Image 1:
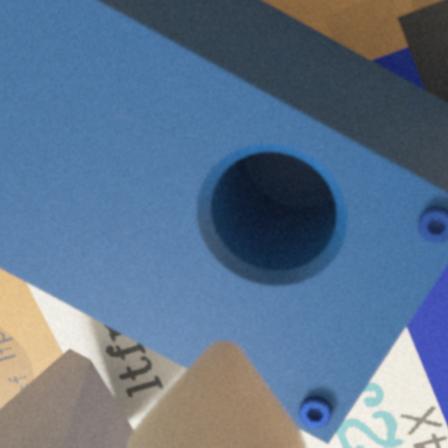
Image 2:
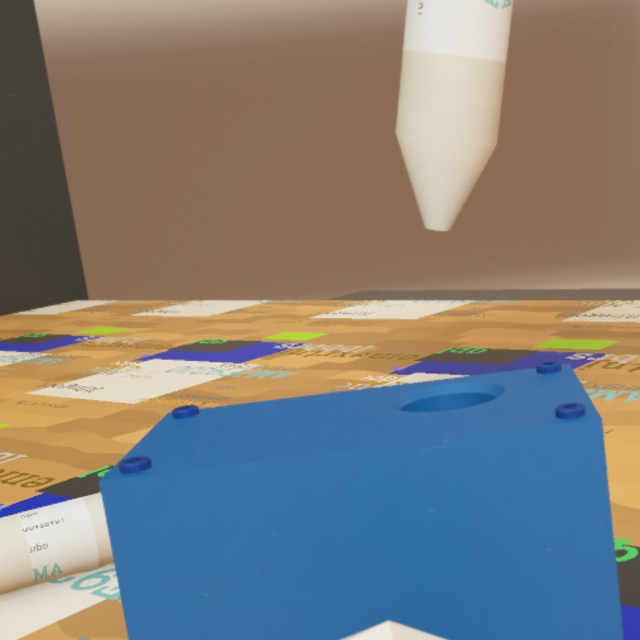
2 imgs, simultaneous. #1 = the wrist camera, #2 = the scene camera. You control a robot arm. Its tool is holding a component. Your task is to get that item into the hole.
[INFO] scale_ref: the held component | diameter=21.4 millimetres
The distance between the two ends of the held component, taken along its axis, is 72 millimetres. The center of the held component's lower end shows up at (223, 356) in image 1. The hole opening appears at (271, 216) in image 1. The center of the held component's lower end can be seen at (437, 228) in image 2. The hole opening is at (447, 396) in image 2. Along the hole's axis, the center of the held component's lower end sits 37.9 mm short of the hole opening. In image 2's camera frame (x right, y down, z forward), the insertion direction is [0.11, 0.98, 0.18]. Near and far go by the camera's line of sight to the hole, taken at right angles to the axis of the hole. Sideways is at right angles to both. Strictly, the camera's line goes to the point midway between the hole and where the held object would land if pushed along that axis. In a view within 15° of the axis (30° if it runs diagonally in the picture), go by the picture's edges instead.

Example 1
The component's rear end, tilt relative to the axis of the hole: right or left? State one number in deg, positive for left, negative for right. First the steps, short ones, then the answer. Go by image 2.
Tip at (437, 228)
30 mm back along its center line: (451, 86)
If it were straight, that would be at (419, 86)
The difference has a component of 31.6 px right
At about 4.78 px/mm, that's 31.6 / 4.78 = 6.6 mm
Its rear end leans asin(6.6 / 30) = 13° that way, so its tip points left
Final answer: -13
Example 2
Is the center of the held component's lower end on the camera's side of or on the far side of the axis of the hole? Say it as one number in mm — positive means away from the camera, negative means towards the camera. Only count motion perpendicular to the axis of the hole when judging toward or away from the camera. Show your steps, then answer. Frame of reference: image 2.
Image 2: tip at (437, 228), hole at (447, 396)
Image 1: tip at (223, 356), hole at (271, 216)
Let g be the gap along the axis, d the offset away from image 2's camera, and s the offset to the right in image 2
s ≈ 2.3 mm
In image 2 it looks 35.9 mm out along the axis: 0.97 g + 0.23 d = 35.9
In image 1 it looks 19.8 mm out along the axis: 0.41 g - 0.91 d + 0.06 s = 19.8
Solving: g = 38.1 mm, d = -4.5 mm
Final answer: -4.5
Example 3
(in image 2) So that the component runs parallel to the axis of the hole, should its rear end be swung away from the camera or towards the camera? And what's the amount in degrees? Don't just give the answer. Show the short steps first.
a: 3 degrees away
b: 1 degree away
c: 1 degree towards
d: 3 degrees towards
If it were straight, the component would be seen about 86° from end-on
It's seen about 83° from end-on
Its rear end leans 86 - 83 = 3° towards the camera, so its tip points away from the camera
Final answer: a
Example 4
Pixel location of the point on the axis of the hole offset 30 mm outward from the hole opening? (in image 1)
(234, 296)
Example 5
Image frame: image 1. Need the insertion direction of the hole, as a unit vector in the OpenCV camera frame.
[0.14, -0.33, 0.93]
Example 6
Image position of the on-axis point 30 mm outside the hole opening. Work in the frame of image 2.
(430, 264)
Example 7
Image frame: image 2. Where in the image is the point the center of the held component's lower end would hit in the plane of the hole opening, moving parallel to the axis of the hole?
(458, 399)
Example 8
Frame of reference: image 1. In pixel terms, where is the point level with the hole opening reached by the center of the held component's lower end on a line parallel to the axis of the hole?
(272, 243)
